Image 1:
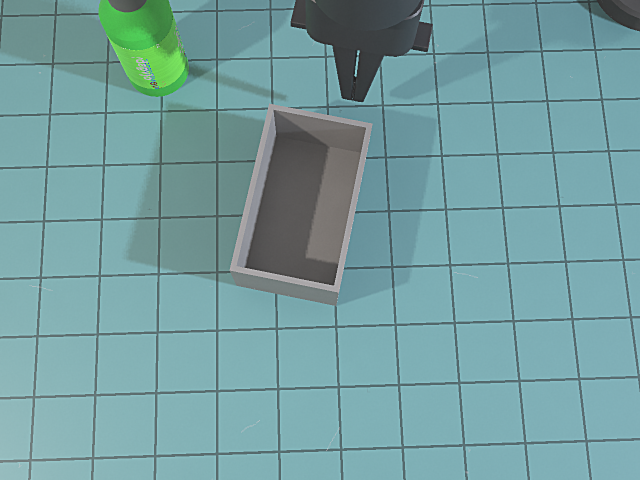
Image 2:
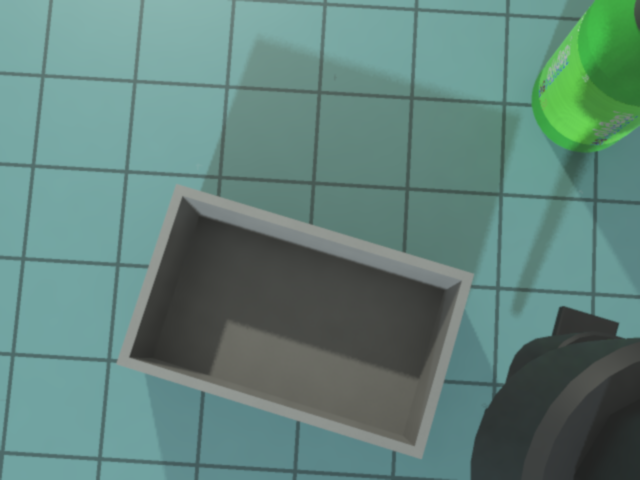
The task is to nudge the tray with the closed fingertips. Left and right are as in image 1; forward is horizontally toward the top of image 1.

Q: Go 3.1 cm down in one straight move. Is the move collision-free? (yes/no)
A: yes
